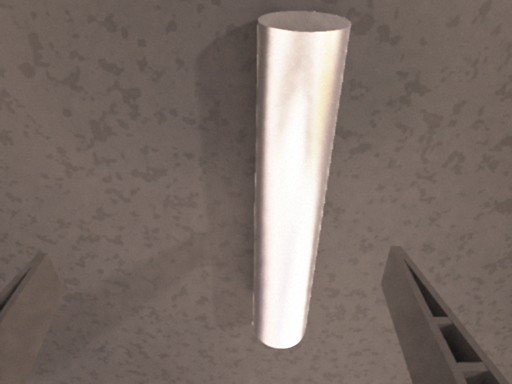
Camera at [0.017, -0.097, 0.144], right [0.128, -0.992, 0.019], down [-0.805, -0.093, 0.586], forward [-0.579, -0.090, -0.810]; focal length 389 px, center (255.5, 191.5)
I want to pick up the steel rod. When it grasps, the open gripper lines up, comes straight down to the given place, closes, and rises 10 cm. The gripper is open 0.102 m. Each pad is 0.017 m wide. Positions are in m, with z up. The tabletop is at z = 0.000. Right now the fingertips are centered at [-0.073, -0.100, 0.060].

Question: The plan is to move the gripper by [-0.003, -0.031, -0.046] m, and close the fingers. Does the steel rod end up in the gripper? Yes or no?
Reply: Yes
